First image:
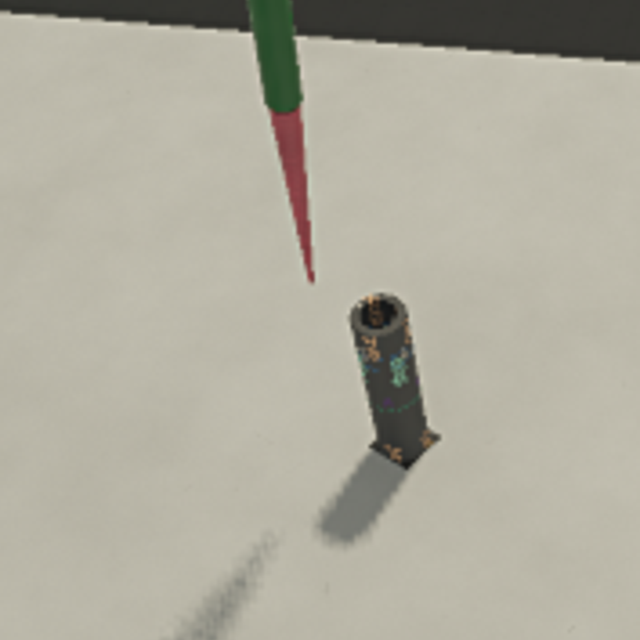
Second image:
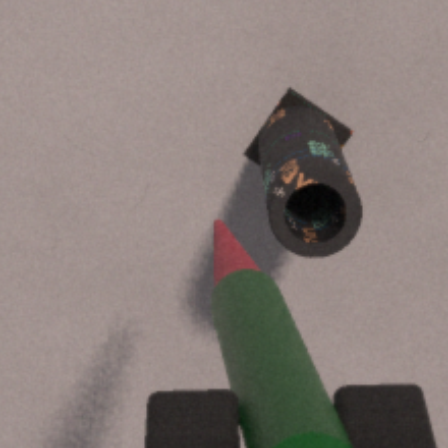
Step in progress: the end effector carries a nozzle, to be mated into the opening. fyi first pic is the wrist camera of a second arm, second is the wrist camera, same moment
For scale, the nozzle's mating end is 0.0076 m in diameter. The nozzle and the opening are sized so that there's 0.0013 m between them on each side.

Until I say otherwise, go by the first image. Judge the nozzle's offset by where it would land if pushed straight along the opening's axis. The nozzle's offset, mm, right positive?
-14.8 mm
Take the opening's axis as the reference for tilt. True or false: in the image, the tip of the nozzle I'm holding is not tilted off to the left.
False
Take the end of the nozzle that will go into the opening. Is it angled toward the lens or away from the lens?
Toward the lens
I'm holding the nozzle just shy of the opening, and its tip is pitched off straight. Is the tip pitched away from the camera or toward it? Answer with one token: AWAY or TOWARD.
TOWARD
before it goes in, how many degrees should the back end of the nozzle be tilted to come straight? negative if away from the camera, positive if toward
+2.9°
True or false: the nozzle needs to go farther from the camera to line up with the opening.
False
